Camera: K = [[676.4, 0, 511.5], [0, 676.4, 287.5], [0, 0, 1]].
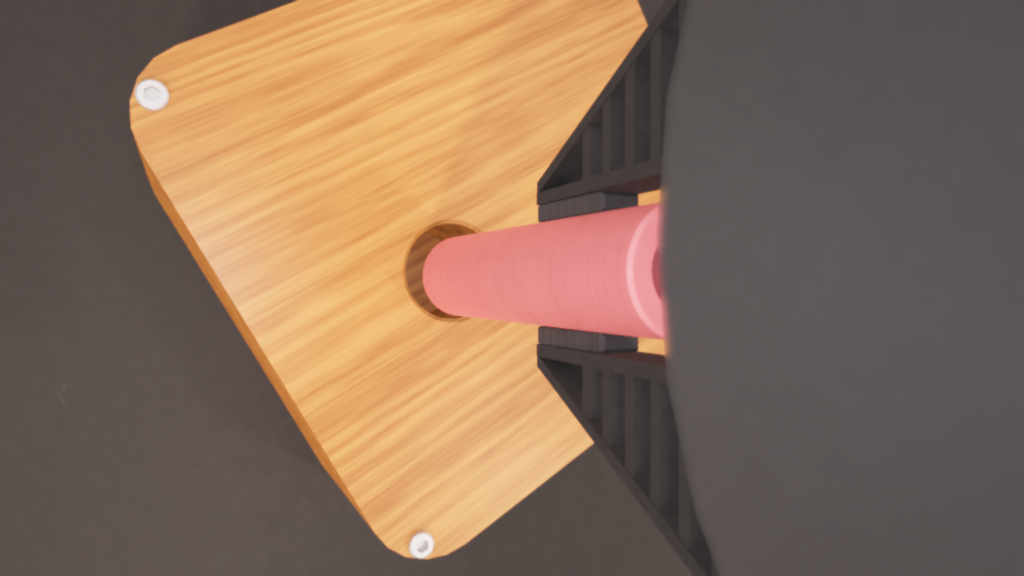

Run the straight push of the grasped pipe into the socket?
Yes. It's lined up and straight, so push it straight in.
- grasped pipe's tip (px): [460, 276]
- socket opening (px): [453, 270]
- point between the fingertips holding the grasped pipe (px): [554, 274]
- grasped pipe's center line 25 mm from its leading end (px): [525, 274]
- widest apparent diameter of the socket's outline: 96 px
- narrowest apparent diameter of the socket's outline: 89 px
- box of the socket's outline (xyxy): [407, 223, 496, 318]
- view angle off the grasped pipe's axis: 22°
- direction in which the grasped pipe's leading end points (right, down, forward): [-0.44, -0.01, 0.90]
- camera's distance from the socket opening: 12.3 cm
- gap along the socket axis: 5 mm
